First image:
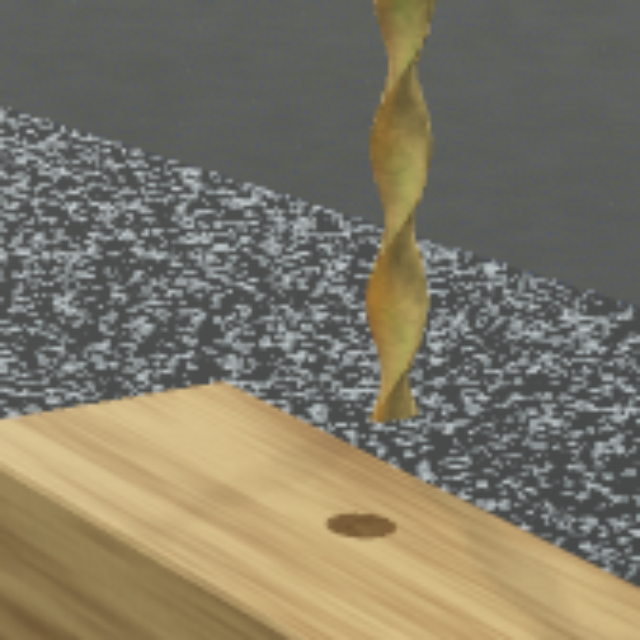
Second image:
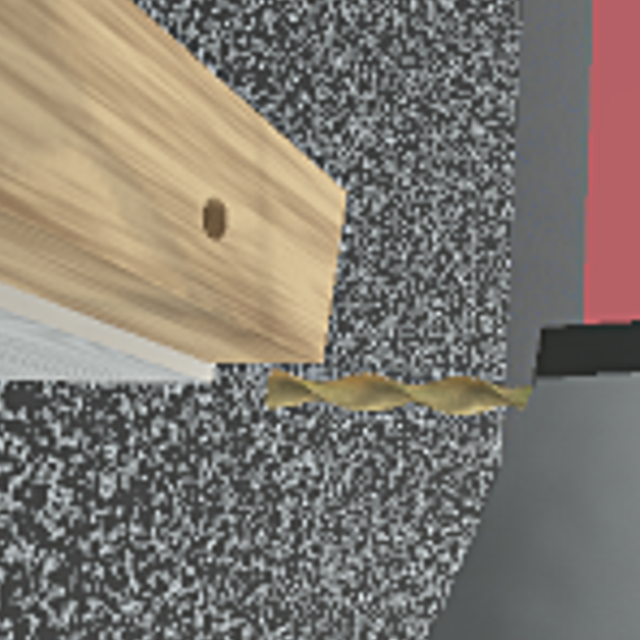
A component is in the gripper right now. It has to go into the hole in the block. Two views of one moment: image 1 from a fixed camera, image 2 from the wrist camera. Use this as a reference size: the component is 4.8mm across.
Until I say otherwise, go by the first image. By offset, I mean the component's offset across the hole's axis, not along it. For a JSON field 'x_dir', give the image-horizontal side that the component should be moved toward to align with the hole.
left

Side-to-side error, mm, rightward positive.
1.9 mm

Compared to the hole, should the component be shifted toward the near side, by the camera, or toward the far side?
Toward the near side, 23.9 mm.

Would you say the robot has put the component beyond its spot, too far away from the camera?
Yes

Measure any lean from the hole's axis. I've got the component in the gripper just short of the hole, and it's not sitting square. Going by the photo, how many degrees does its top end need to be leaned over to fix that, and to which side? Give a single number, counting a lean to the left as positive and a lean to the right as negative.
-1.8°

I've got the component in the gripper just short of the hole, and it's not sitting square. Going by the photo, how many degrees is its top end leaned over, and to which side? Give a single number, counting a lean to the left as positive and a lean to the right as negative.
1.8°

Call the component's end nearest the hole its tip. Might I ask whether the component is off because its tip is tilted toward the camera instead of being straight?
Yes

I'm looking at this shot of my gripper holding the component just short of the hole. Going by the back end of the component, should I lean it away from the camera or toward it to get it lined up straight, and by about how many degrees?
Toward the camera, 3.0°

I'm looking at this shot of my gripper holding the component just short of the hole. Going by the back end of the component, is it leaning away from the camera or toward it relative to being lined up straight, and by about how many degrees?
Away from the camera, 3.0°
